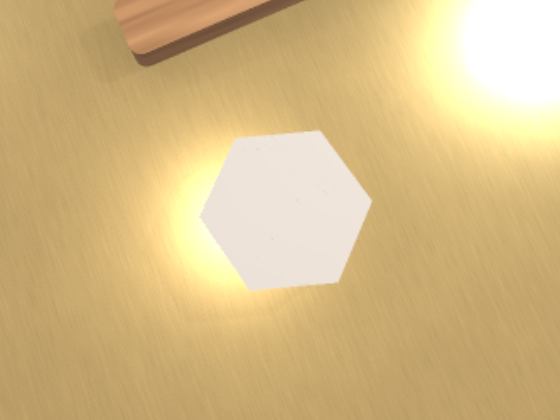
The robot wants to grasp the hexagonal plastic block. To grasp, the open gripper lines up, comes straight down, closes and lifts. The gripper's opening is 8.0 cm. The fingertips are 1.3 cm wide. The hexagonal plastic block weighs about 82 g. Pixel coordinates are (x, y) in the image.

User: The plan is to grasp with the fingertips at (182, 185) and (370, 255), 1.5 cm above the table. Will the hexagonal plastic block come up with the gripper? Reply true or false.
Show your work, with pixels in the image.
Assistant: Way in: clear.
The fingers overlap it by 1.7 cm from their tips.
Width at the pads: 5.7 cm
Once gripped, the pads press on it about 5° from head-on.
Weight: about 82 g
Center of mass: (281, 209), 0.5 cm horizontally from the middle of where it's gripped
The pads can hold that.
Answer: true
